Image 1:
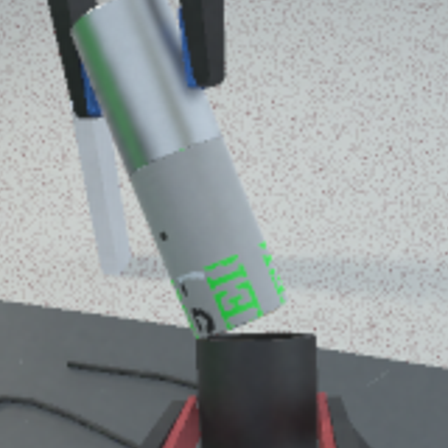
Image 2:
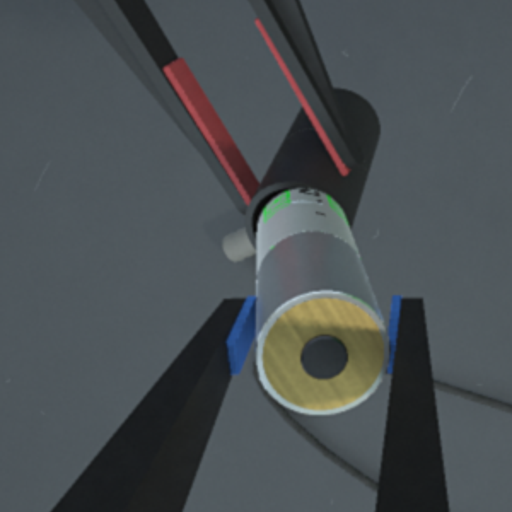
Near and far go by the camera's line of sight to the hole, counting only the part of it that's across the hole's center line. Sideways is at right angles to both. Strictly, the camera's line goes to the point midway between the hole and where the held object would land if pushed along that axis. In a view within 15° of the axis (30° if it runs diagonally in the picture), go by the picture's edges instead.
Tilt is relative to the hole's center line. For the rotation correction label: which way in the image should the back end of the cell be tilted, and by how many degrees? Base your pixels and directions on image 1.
Right, 20.5°
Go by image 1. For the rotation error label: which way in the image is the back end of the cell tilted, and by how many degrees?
Left, 20.5°
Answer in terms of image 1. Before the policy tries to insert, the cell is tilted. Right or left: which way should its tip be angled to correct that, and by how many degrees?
Left, 20.5 degrees
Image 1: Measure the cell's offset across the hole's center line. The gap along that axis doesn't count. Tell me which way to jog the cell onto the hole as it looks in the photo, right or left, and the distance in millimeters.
Right, 2.7 millimeters
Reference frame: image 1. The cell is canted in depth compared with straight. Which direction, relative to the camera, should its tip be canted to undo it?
Toward the camera
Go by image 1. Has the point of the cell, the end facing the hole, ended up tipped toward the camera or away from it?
Away from it
